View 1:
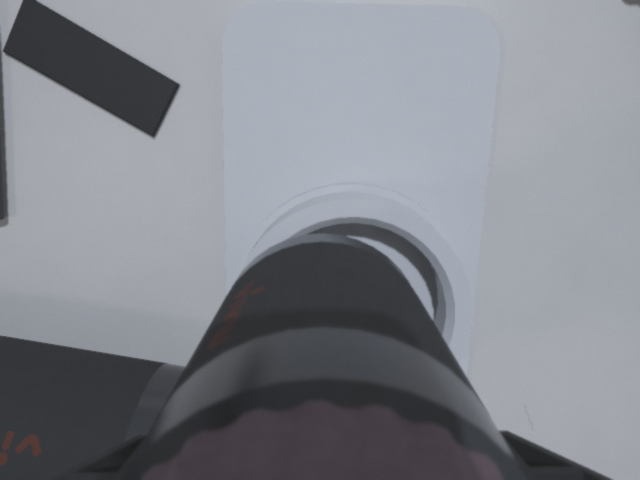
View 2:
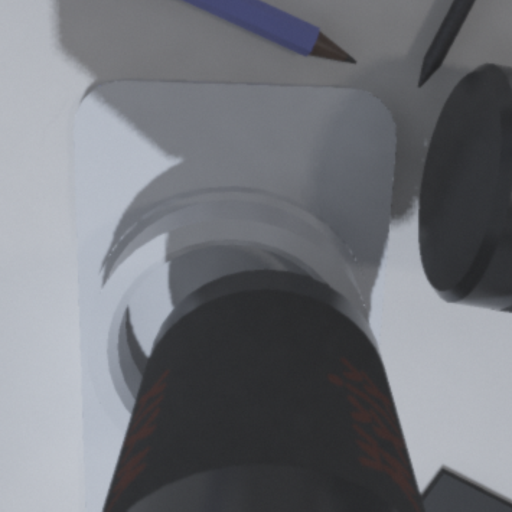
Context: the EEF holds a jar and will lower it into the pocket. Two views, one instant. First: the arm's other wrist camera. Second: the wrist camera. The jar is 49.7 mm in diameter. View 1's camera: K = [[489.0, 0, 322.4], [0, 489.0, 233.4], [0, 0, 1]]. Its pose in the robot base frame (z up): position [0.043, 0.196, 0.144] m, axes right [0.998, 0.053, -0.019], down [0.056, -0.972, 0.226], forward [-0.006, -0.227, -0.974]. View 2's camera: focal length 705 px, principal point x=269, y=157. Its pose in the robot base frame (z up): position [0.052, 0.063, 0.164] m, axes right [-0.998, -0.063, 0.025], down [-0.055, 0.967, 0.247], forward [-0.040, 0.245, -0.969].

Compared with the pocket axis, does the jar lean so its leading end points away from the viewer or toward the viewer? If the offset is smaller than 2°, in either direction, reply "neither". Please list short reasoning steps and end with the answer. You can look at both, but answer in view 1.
If it were straight, the jar would be seen about 24° from end-on
It's seen about 23° from end-on
Its rear end leans 24 - 23 = 1° toward the viewer, so its leading end points away from the viewer
So: neither

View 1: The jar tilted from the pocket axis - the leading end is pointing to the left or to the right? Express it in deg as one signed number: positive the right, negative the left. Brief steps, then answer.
Leading end at x=321, y=327
50 mm back along its center line: x=323, y=456
If it were straight, that would be at x=315, y=462
The difference has a component of 8.4 px to the right
At about 6.53 px/mm, that's 8.4 / 6.53 = 1.3 mm
Its rear end leans asin(1.3 / 50) = 1° that way, so its leading end points to the left
So: -1

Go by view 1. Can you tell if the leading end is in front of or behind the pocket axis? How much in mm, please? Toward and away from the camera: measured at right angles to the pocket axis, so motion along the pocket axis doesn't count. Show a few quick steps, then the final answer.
View 1: leading end at x=321, y=327, pocket at x=351, y=318
View 2: leading end at x=265, y=371, pocket at x=230, y=354
Let g be the gap along the axis, d the offset away from view 1's camera, and s the offset to the right in view 1
s ≈ -7.8 mm
In view 1 it looks 1.8 mm out along the axis: 0.39 g + 0.92 d + 0.07 s = 1.8
In view 2 it looks 3.2 mm out along the axis: 0.5 g - 0.86 d + 0.07 s = 3.2
Solving: g = 6.9 mm, d = -0.4 mm
So: 0.4 mm in front
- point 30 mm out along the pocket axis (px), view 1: x=357, y=375
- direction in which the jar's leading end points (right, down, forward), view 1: [-0.01, -0.20, 0.98]
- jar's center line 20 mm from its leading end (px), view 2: x=264, y=431
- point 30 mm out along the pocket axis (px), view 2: x=225, y=439
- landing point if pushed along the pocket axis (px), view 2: x=264, y=354
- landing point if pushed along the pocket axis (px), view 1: x=322, y=317

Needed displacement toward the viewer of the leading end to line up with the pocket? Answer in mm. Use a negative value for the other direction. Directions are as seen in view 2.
+0.1

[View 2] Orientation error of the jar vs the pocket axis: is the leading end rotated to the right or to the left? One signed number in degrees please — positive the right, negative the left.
+1
